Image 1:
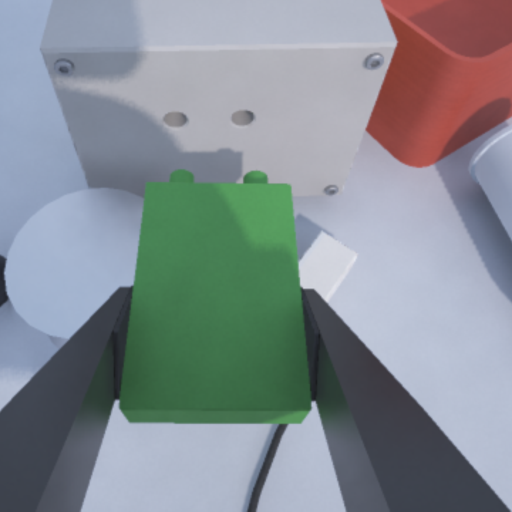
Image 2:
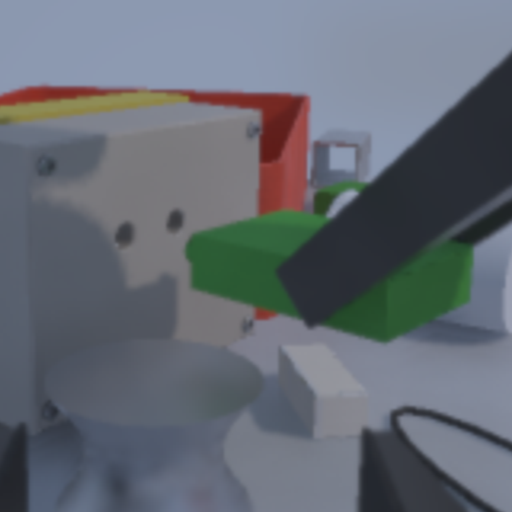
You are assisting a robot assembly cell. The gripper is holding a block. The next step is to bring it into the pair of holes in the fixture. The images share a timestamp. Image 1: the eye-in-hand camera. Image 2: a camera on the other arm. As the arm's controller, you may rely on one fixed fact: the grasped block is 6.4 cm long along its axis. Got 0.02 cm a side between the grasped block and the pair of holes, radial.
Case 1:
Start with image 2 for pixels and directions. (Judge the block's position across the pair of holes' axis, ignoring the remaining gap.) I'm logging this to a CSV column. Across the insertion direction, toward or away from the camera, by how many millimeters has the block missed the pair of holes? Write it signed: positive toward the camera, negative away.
-2.0
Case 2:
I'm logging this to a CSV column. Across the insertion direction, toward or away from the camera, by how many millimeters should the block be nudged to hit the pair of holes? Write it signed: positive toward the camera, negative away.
2.0
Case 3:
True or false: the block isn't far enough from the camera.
False
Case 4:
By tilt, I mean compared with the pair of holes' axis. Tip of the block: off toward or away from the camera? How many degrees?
Away, 3°
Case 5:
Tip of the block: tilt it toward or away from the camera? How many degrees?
Toward, 3°
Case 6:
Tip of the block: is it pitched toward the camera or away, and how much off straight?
Away, 3°
